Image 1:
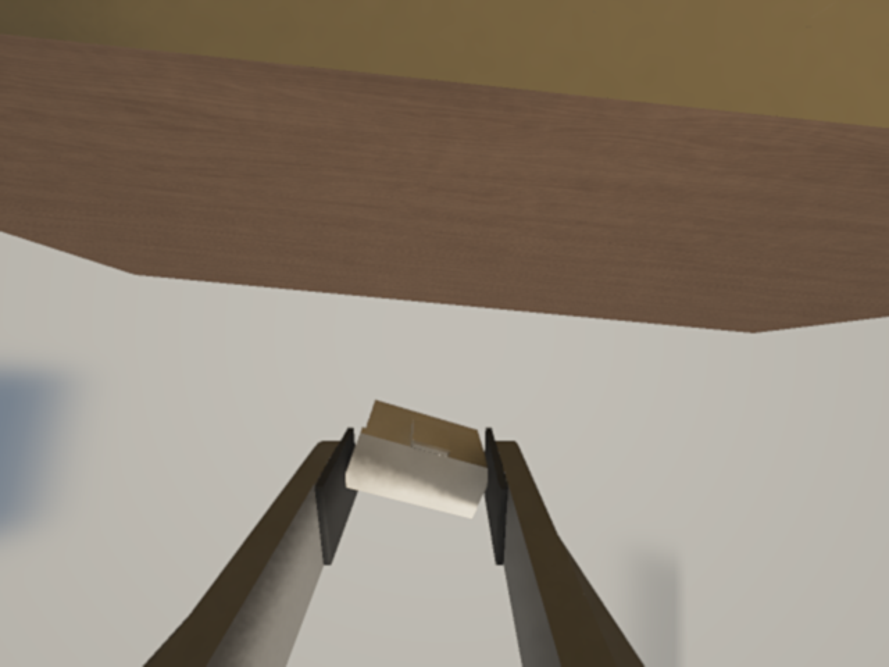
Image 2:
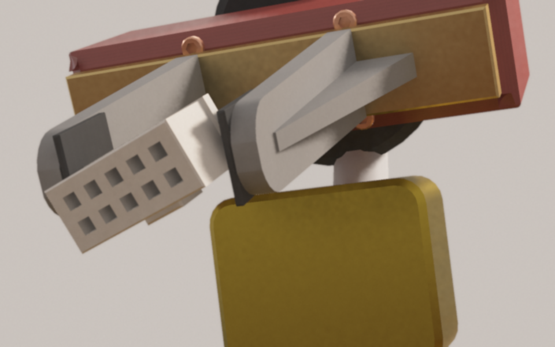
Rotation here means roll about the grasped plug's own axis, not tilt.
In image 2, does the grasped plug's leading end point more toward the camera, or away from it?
toward
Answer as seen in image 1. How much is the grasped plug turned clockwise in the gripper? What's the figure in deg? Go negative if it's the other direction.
+20
